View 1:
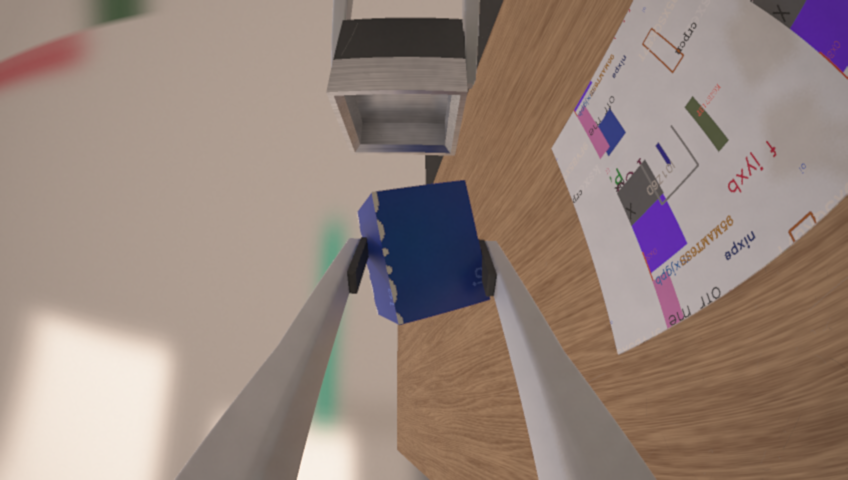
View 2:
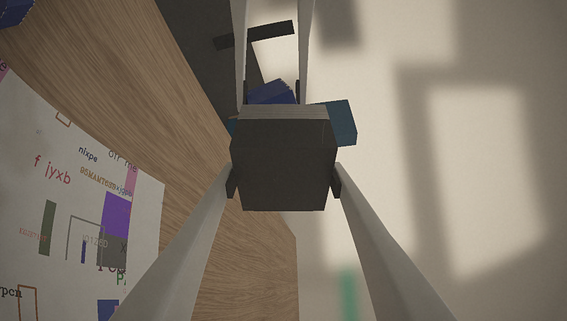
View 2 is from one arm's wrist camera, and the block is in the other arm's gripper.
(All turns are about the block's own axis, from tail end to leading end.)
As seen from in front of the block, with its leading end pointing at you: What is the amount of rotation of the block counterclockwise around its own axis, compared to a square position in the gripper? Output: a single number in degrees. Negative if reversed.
19
